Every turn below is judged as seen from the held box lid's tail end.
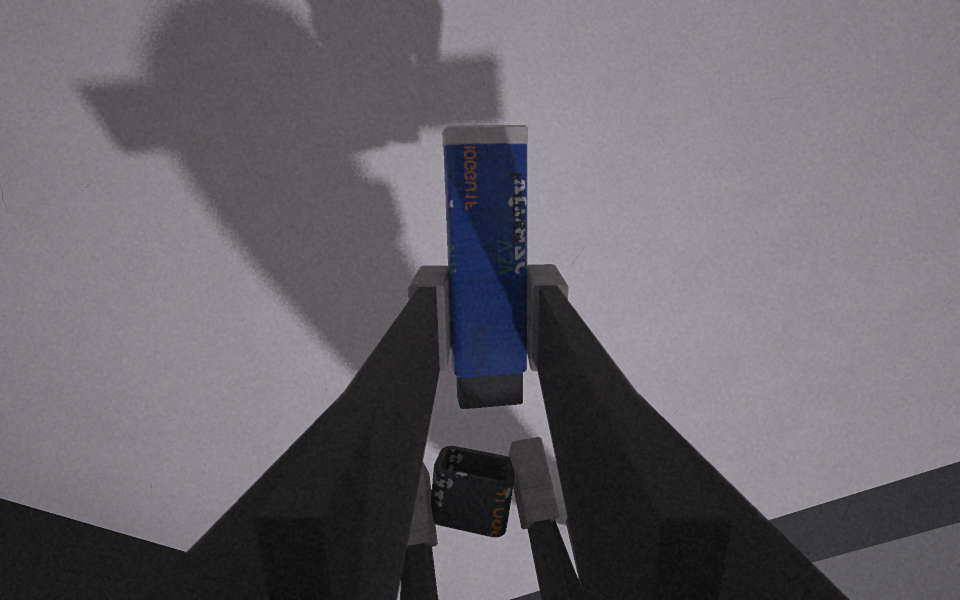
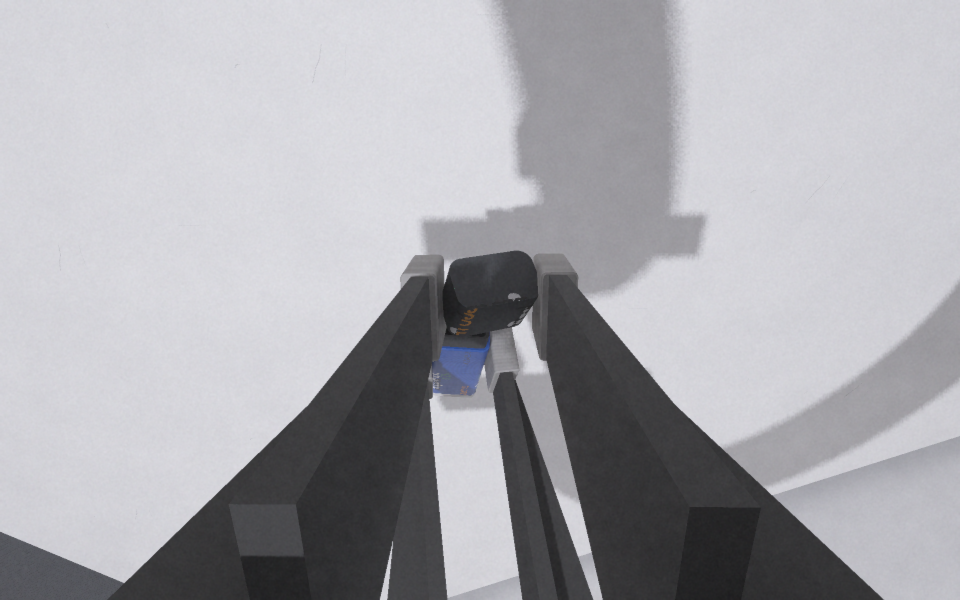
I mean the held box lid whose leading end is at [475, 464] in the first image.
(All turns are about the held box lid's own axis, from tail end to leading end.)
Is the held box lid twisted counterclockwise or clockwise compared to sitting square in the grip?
Counterclockwise
